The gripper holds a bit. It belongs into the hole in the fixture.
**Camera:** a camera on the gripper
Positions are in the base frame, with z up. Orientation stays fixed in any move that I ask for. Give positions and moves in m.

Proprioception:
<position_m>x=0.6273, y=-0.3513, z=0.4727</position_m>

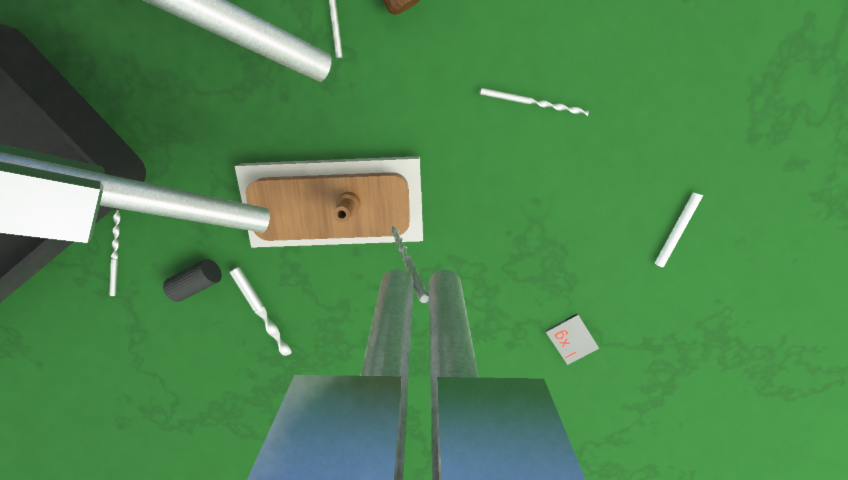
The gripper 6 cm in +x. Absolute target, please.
x=0.6873, y=-0.3513, z=0.4727
